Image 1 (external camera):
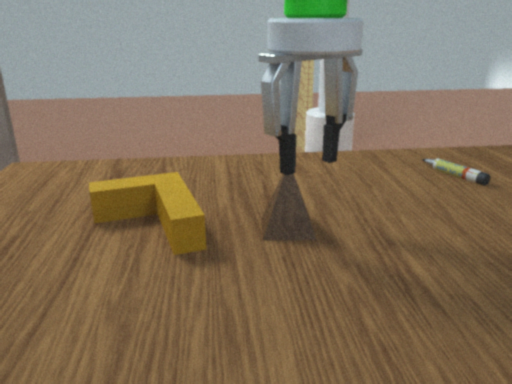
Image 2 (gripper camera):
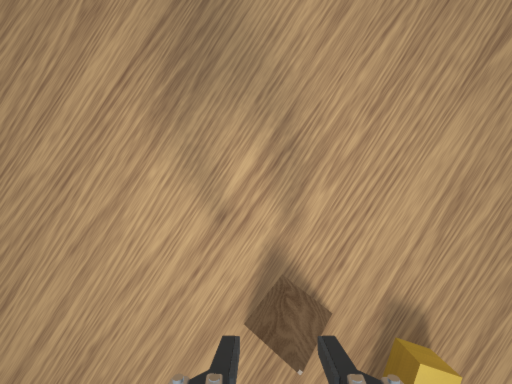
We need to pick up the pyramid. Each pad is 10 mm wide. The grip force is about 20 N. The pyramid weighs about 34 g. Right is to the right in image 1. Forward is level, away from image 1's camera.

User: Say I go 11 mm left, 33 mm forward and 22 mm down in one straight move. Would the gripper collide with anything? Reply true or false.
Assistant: true
